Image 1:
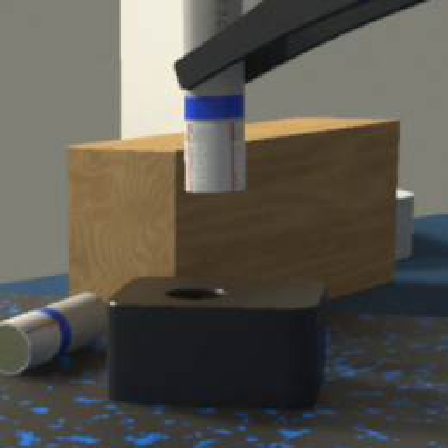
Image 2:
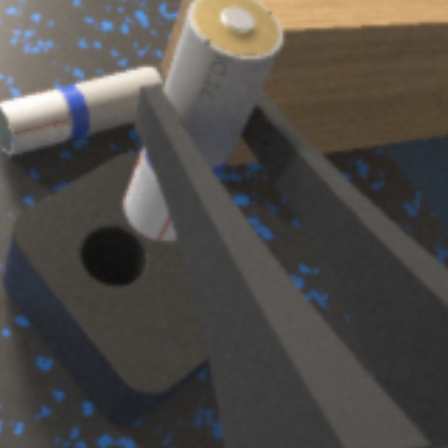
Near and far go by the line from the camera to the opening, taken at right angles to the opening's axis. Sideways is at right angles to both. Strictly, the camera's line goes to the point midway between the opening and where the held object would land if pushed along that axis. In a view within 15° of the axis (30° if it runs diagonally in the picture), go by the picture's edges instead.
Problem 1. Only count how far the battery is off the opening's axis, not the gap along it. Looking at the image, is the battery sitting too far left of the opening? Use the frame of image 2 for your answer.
No
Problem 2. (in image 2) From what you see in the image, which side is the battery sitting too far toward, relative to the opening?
The right
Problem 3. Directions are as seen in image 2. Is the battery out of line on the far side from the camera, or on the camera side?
On the camera side, 2.6 mm.
